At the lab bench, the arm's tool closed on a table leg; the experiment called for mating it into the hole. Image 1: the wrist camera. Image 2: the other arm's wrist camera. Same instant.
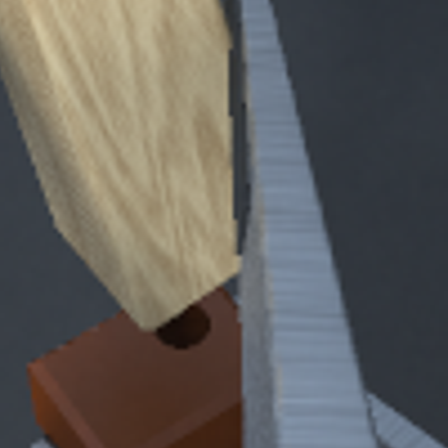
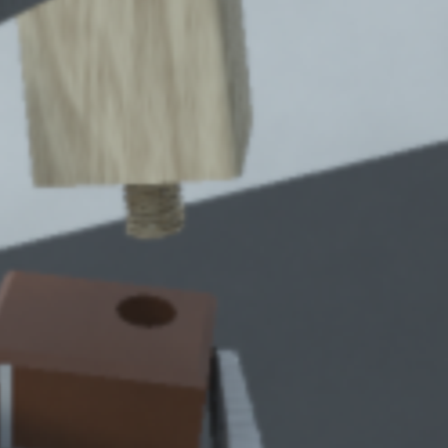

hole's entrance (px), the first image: x=181, y=324
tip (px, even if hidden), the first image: x=192, y=270
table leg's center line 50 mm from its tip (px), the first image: x=98, y=11
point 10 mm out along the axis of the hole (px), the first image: x=180, y=282
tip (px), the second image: x=155, y=227
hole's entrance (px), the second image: x=146, y=311
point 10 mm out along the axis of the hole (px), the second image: x=151, y=249
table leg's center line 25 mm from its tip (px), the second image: x=137, y=35
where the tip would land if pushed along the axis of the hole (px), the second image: x=148, y=320
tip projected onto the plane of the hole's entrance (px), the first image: x=193, y=333
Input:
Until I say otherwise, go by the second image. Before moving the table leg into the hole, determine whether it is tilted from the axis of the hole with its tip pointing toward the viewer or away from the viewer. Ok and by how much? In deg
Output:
toward, 7°
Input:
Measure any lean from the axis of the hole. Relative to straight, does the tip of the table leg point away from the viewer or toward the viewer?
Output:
toward
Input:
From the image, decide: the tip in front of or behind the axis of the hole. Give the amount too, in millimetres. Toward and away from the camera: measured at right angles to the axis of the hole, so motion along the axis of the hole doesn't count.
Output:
in front, 2 mm
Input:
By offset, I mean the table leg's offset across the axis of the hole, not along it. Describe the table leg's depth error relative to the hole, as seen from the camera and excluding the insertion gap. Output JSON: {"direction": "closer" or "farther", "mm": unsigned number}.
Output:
{"direction": "closer", "mm": 2}
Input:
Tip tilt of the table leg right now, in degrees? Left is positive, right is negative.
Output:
-9°
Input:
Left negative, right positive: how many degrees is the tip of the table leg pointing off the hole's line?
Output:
9°
